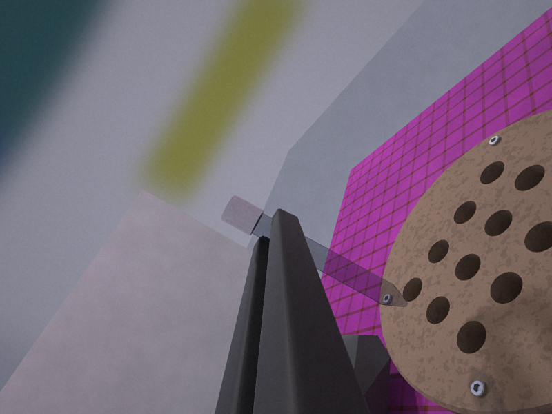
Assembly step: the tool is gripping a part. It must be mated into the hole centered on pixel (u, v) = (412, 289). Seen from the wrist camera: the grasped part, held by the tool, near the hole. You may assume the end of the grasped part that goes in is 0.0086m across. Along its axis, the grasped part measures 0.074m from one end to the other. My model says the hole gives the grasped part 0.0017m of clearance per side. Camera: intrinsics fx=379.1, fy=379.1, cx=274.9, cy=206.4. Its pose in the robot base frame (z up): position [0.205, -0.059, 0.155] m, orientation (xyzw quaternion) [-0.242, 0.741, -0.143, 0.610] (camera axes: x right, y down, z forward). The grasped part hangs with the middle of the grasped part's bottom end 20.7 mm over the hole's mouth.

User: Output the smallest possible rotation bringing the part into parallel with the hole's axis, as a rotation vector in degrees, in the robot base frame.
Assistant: [4, -15, 0]
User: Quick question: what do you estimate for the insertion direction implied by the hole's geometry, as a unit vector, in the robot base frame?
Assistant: [0.00, 0.00, -1.00]
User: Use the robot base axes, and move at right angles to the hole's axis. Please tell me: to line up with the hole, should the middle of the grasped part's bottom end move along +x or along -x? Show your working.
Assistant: Move toward the bottom of the picture ≈ -6.4 mm, along [-0.11, 0.99, 0.00]
Move to the far side ≈ 30.8 mm, along [0.99, 0.11, 0.00]
x: -6.4 × -0.11 + 30.8 × 0.99 = 31.2 mm
=> +x
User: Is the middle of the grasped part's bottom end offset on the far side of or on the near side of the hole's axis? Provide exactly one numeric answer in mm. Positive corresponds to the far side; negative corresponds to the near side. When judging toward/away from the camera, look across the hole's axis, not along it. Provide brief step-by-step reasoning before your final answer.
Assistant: Leading end at (406, 304), hole at (412, 289)
Gap along the axis ≈ 20.7 mm
Pushed straight in, it lands at (448, 329)
Its miss has a component of 51.1 px to the near side
Scale that way ≈ 1.66 px/mm
Offset = 51.1 / 1.66 = 30.8 mm
=> -30.8
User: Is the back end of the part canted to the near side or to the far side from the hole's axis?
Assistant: far side
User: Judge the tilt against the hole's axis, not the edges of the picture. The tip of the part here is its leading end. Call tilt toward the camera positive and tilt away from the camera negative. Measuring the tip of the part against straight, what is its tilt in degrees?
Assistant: +15°
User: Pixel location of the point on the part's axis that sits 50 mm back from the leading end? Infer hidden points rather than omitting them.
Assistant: (284, 238)
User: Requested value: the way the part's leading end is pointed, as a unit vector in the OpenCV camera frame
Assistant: [0.88, 0.48, -0.04]
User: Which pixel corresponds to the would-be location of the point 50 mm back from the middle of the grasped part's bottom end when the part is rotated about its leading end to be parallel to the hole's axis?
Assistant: (292, 237)
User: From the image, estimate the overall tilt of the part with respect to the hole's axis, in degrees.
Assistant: 15°
